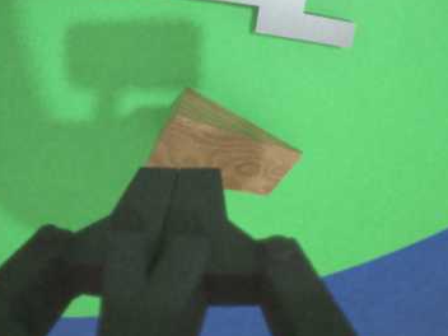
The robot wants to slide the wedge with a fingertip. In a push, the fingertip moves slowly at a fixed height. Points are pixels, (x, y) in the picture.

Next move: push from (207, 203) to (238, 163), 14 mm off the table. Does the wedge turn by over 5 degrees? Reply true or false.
true
